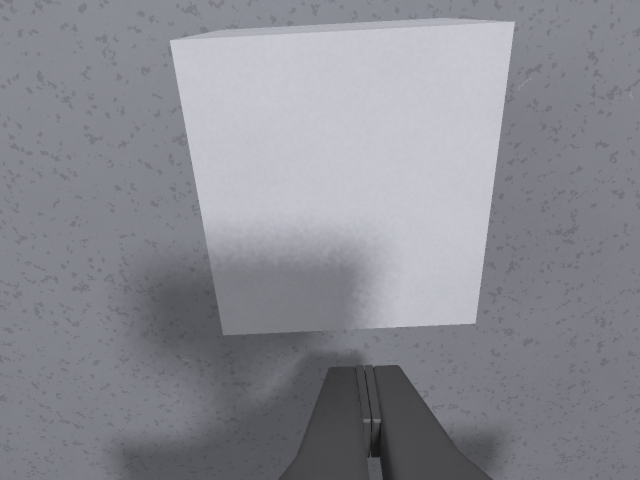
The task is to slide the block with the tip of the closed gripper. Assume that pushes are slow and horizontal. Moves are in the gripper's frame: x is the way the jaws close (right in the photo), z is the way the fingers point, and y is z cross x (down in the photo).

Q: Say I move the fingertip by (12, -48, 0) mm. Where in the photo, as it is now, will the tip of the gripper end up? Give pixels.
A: (424, 210)

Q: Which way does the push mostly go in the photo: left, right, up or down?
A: up

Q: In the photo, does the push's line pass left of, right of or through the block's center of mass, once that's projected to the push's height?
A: Right of it

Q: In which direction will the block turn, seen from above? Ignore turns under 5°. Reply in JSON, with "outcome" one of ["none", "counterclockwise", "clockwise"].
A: {"outcome": "counterclockwise"}

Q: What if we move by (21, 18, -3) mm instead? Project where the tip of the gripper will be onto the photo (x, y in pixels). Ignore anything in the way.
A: (441, 438)
